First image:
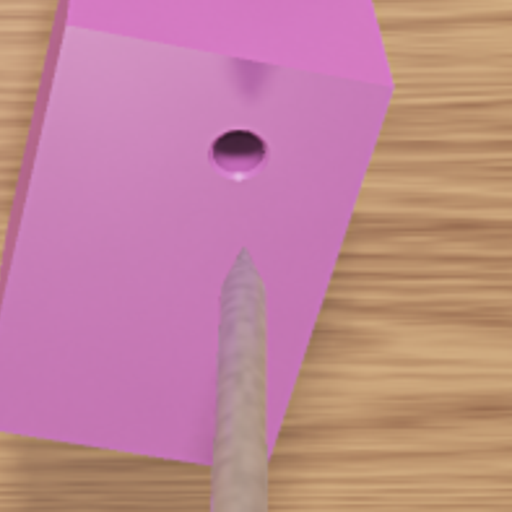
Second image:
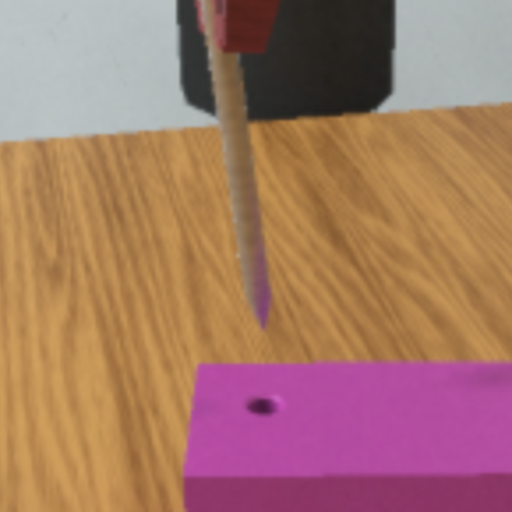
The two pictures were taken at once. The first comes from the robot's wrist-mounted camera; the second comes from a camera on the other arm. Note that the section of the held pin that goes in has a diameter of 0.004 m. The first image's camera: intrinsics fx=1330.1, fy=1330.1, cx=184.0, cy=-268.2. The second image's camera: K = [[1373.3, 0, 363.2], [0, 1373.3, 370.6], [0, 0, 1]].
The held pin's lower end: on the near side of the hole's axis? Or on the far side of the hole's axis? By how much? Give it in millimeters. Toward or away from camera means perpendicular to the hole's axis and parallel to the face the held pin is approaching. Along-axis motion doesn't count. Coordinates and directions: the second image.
0.1 mm to the near side
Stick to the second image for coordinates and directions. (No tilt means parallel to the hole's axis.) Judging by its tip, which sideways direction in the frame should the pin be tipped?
Left
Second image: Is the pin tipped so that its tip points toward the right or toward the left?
Its tip points toward the right.
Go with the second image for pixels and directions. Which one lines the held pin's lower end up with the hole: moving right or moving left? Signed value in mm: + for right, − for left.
-0.1
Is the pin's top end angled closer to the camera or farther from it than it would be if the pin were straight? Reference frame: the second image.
It's angled closer to the camera.
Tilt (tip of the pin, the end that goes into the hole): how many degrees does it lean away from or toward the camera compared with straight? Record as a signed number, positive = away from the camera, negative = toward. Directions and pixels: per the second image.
4.9°
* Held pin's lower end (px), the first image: (244, 250)
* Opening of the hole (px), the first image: (238, 154)
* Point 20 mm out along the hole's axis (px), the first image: (249, 301)
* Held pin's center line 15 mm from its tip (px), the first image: (241, 363)
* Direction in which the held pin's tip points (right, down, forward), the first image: [0.06, -0.24, 0.97]
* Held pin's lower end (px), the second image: (263, 329)
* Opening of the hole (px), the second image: (264, 404)
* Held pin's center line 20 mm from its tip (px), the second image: (246, 213)
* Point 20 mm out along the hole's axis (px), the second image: (261, 290)
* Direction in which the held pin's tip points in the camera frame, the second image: [0.08, 0.82, 0.57]
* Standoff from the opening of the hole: 13.5 mm
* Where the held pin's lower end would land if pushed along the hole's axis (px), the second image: (265, 404)
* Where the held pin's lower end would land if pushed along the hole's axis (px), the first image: (237, 155)
